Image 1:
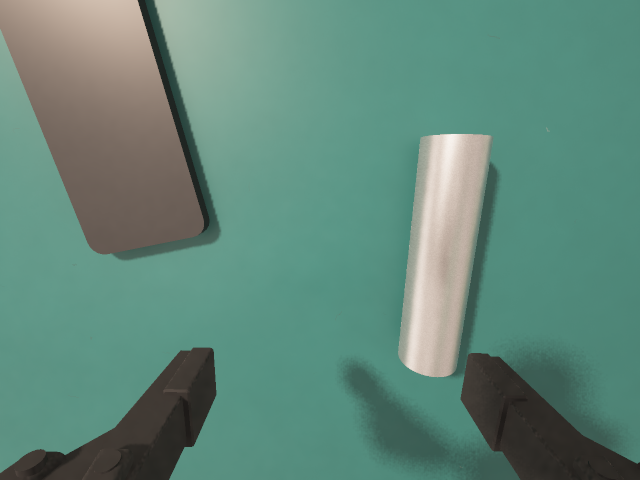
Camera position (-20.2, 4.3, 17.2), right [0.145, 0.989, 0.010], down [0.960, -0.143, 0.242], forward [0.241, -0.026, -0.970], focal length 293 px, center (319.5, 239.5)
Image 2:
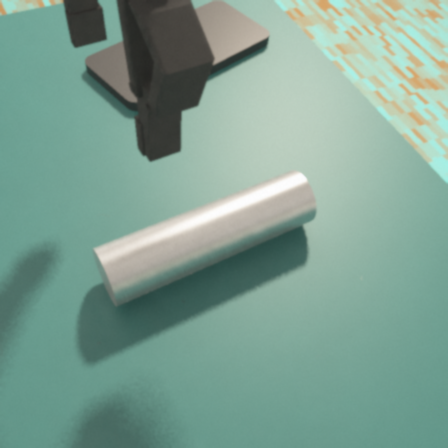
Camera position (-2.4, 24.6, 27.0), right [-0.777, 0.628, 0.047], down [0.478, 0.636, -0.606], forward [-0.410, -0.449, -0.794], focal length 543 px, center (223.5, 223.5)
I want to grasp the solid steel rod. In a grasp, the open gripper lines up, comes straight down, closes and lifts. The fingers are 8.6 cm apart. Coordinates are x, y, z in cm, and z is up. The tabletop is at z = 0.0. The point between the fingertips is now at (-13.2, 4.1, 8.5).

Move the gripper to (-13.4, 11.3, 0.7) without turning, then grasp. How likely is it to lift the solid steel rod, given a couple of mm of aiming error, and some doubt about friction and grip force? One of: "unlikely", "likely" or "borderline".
likely

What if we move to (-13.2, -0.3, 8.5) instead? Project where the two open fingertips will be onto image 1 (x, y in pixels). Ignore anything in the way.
(90, 388) and (337, 393)

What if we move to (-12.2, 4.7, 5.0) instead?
(258, 335) and (440, 339)

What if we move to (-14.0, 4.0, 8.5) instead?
(206, 350) and (459, 355)

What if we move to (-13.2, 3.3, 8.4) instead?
(192, 372) and (437, 377)

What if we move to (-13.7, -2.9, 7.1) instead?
(50, 360) and (269, 364)

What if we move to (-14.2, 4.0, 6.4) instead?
(223, 314) and (434, 319)

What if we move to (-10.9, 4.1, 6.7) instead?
(242, 387) and (443, 391)

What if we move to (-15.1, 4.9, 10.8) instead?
(200, 363) and (535, 369)
